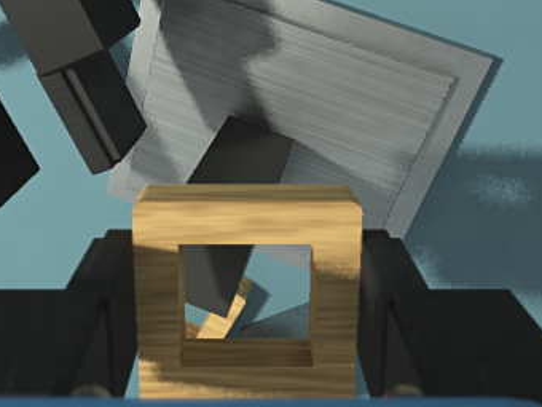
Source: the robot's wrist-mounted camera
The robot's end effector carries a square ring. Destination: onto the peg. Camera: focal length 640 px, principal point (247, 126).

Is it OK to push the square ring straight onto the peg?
No. Swing the square ring's back end 8° left and 18° away from the camera, pivoting on its leading end. Roll it 17° clockwise, as seen from its back end. Move the square ring 12 mm left and 15 mm away from the camera. Then guide it straight on.
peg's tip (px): (194, 271)
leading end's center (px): (247, 282)
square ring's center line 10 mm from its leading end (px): (247, 306)
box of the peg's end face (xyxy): [145, 221, 248, 318]
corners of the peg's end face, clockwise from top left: (161, 221), (248, 255), (226, 318), (145, 287)
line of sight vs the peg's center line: 44°
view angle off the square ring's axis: 27°
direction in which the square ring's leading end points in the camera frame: [0.00, -0.23, 0.97]
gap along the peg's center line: 12 mm
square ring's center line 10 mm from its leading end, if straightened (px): (234, 315)
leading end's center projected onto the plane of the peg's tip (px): (259, 248)
